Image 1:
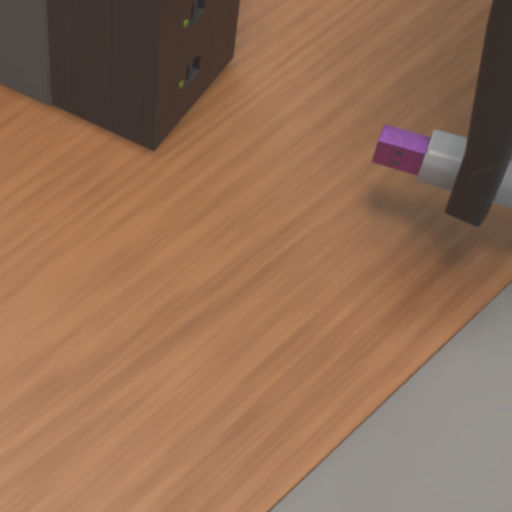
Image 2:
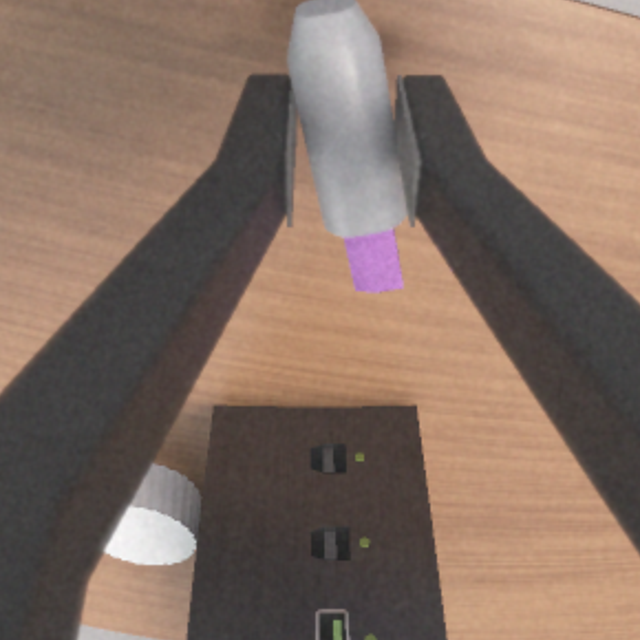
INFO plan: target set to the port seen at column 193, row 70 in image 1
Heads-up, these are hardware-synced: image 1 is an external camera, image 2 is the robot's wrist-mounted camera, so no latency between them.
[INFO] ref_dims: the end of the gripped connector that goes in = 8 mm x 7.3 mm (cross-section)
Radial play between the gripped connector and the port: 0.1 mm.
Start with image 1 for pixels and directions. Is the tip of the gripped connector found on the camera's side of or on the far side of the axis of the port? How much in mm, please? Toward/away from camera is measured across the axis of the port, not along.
Camera's side, 12 mm
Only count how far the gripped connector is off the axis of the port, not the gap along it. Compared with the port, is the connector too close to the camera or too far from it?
Too close
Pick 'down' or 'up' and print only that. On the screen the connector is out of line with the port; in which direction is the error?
up
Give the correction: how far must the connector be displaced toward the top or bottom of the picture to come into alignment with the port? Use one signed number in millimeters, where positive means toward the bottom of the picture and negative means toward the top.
+2 mm
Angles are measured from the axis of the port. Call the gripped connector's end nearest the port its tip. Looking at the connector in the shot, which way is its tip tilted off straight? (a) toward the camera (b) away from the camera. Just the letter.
a
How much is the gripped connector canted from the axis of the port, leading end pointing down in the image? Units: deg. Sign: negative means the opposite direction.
7
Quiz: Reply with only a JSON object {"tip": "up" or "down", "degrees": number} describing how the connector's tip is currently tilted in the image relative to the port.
{"tip": "down", "degrees": 7}
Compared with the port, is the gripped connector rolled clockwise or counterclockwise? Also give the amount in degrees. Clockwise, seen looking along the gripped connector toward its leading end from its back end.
0°
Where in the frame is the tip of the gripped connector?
[378, 141]
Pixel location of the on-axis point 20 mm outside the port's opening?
[255, 96]
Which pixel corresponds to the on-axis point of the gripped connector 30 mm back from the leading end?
[496, 175]
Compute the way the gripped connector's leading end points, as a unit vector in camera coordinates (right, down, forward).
[-0.92, -0.32, 0.24]
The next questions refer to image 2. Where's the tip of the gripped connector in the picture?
[378, 277]
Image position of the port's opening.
[328, 458]
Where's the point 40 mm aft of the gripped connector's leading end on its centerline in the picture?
[331, 36]
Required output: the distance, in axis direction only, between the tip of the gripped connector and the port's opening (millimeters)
58 mm
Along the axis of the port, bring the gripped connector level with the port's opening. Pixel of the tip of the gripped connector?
[365, 494]
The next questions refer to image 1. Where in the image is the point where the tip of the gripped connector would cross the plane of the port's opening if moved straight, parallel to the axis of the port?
[181, 58]
